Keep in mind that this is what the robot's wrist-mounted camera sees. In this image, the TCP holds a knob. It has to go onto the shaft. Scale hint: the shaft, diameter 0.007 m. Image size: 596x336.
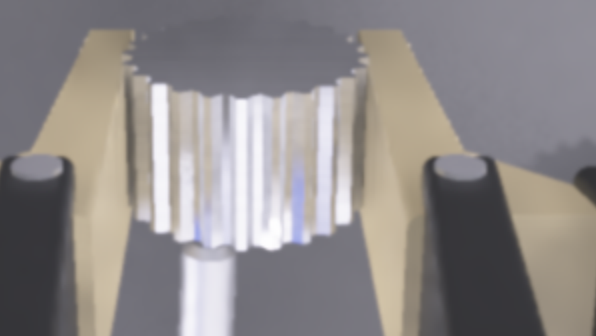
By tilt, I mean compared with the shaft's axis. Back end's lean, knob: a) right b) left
b

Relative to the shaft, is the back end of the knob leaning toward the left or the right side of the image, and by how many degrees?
Toward the left side, 2 degrees

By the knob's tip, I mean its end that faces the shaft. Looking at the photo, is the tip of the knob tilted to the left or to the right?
To the right.

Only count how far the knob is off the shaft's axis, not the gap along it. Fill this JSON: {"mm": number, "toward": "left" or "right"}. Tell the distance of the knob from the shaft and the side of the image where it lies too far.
{"mm": 4.2, "toward": "right"}

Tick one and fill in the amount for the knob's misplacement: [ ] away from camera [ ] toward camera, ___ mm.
Toward camera, 5.6 mm

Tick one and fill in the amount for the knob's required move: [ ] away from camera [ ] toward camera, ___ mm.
Away from camera, 5.6 mm
